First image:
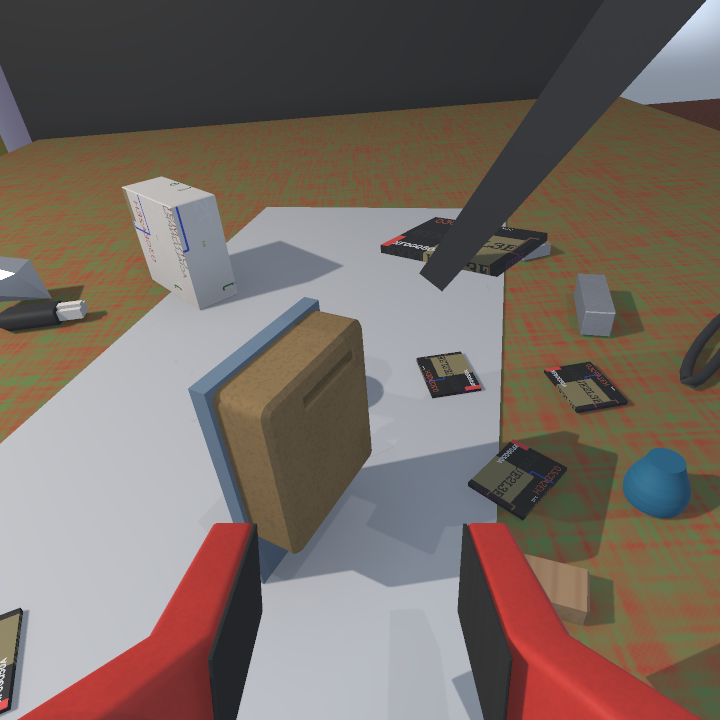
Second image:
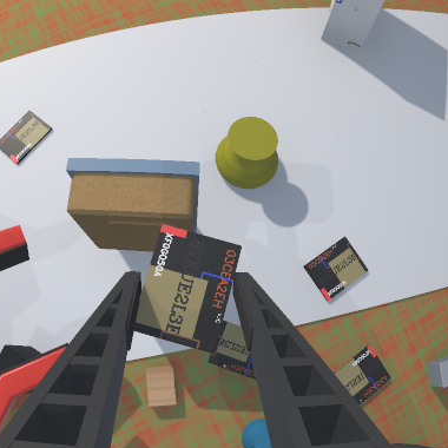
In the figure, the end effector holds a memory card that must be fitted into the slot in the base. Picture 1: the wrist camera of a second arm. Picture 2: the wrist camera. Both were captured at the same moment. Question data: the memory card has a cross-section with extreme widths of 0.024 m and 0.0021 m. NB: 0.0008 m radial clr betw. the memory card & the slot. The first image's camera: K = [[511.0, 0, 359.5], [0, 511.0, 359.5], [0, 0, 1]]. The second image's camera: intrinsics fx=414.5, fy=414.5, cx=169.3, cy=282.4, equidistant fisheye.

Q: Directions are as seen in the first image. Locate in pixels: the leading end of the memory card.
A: [409, 233]

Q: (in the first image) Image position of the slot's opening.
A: [331, 377]

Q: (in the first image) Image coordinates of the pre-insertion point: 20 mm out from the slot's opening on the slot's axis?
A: [395, 396]

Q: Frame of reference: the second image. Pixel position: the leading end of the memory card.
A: [202, 235]

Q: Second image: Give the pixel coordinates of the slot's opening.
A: [140, 222]

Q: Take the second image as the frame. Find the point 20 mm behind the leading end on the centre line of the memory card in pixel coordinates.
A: [183, 300]

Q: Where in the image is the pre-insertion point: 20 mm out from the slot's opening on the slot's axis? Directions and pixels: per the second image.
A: [135, 273]

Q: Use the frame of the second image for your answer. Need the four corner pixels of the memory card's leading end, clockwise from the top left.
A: [162, 223], [242, 245], [241, 247], [162, 226]

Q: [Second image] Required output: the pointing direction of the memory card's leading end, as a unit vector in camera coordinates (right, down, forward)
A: [0.28, -0.94, 0.20]

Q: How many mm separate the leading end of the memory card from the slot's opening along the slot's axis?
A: 14 mm

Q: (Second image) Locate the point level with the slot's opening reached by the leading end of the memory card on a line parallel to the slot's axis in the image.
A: [204, 192]

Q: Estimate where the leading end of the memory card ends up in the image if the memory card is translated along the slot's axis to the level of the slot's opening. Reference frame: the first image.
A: [363, 227]

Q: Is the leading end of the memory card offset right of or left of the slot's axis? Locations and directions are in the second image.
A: right

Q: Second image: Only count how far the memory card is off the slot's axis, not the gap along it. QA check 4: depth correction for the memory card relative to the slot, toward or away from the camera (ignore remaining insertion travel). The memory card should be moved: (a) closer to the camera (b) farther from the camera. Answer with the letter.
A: b

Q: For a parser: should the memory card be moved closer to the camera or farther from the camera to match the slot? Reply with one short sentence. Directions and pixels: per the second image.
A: It should be moved farther from the camera.

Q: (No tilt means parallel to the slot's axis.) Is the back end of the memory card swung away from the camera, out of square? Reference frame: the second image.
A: No

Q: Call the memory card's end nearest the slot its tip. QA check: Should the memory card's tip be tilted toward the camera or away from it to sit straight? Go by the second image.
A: The tip should be tilted 2° toward the camera.

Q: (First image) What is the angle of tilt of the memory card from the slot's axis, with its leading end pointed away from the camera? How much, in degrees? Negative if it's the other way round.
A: 11

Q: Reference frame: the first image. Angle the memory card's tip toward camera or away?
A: toward

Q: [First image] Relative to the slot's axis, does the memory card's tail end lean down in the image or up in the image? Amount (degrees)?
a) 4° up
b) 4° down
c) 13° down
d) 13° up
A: b

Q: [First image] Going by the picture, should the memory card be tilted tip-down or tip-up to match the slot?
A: tip-down
